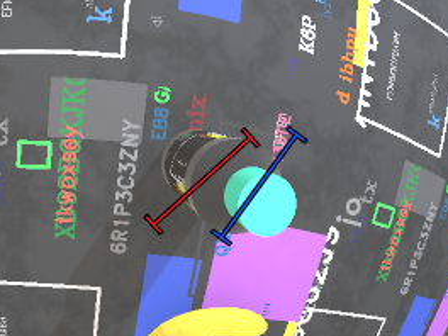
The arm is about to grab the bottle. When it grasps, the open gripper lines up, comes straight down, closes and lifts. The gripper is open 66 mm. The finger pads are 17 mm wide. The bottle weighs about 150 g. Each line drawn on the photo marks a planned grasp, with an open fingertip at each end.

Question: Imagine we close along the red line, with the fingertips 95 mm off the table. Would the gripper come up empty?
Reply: Yes.
